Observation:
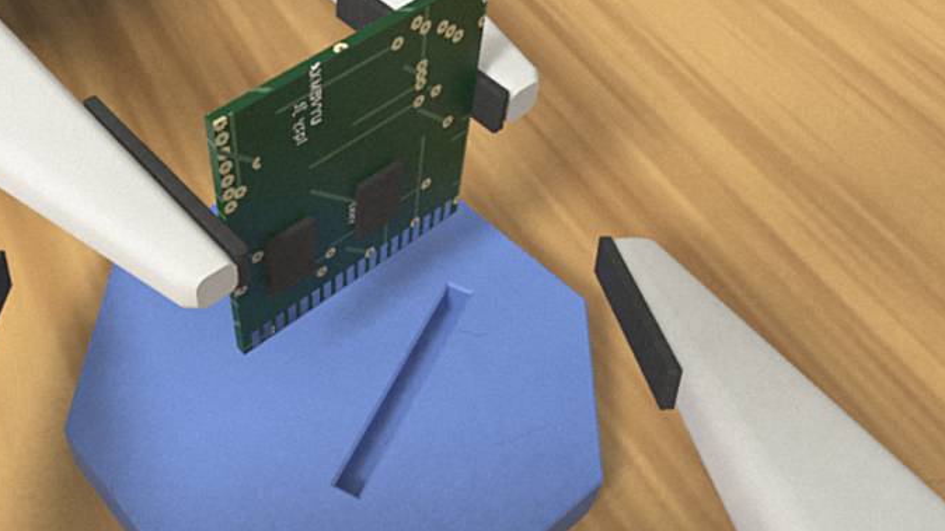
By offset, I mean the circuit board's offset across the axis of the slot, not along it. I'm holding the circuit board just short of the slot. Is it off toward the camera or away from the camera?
It's off away from the camera.

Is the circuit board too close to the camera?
No.

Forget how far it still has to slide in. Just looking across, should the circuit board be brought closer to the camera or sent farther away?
closer

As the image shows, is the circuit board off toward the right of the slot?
No

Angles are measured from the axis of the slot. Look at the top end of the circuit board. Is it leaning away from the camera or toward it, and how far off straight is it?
Toward the camera, 2.3 degrees

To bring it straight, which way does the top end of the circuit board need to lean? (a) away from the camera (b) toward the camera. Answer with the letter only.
a

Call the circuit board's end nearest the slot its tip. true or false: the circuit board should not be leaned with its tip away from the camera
true

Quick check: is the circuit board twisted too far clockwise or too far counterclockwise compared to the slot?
clockwise

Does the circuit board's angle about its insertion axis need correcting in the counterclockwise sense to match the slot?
Yes.

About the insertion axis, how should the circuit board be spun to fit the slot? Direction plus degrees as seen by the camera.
CCW 22.7°
